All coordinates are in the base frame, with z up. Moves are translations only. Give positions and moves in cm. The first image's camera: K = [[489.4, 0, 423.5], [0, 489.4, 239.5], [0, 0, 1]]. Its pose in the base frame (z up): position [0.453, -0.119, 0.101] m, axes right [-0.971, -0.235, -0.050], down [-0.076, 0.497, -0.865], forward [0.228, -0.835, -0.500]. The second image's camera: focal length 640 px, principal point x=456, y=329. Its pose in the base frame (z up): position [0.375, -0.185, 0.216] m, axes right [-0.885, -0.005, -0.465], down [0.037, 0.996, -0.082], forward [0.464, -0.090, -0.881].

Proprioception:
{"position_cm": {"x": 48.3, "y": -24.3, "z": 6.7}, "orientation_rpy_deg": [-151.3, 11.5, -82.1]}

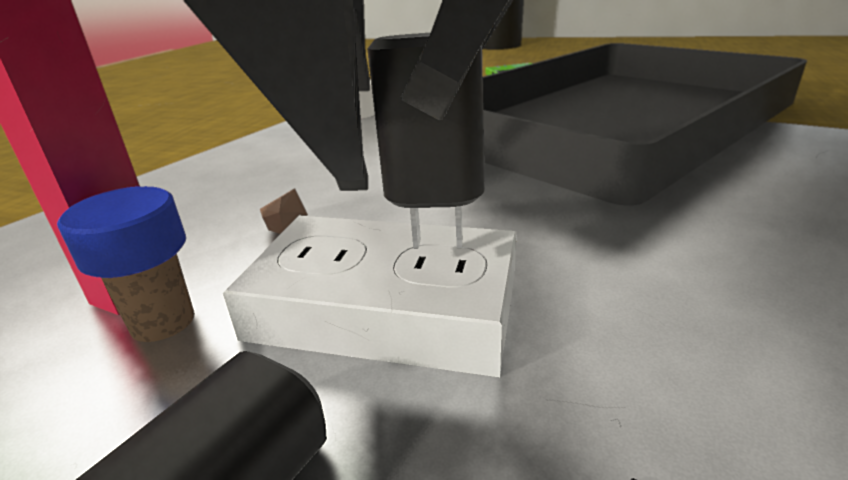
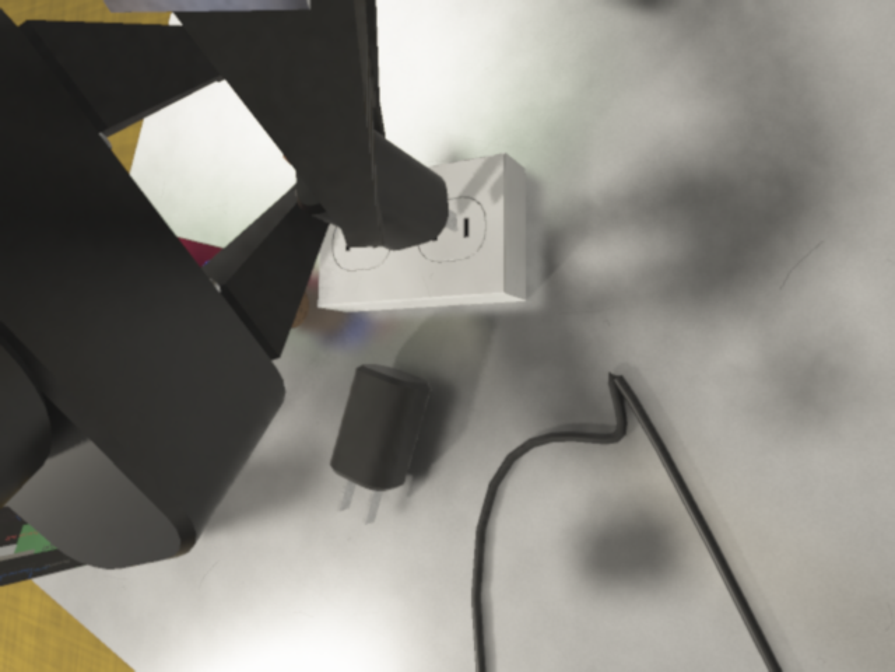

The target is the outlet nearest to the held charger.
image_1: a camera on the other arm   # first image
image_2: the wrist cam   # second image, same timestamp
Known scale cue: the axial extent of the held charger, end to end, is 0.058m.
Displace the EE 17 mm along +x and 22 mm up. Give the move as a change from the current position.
{"x": 1.7, "y": 0.0, "z": 2.2}

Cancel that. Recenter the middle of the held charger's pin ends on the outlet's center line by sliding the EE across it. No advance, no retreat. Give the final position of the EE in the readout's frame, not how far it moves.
{"x": 48.3, "y": -24.4, "z": 6.7}
